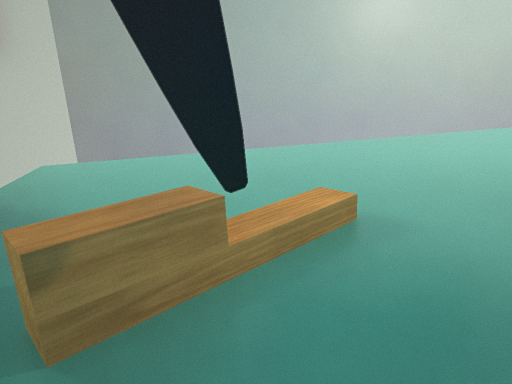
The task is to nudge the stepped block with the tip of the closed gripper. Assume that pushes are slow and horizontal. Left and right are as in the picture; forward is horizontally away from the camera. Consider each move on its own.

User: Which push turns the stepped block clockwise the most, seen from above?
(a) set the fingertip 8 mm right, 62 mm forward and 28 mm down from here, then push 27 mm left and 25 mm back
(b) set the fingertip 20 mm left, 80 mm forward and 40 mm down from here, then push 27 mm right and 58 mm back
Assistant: (b)

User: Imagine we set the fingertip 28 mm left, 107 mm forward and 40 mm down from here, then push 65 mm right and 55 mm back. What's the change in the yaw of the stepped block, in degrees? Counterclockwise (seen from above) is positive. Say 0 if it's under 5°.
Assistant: -32

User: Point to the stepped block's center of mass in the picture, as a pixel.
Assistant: [198, 243]
